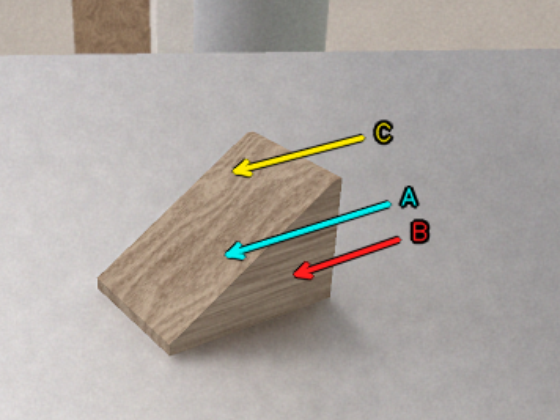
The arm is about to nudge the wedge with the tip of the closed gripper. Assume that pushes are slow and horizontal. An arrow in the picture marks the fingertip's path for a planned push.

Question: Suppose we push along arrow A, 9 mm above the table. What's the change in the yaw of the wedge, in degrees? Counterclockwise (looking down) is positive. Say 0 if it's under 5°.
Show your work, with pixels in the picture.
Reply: The push goes from (388, 204) to (228, 254).
In the picture, it goes mostly left.
The center of mass is at (235, 246). Projected to the push's height, it's at (235, 252).
The push's line passes through the center of mass.
Pushing left, through the center of mass, slides it with almost no turn.
Answer: 0
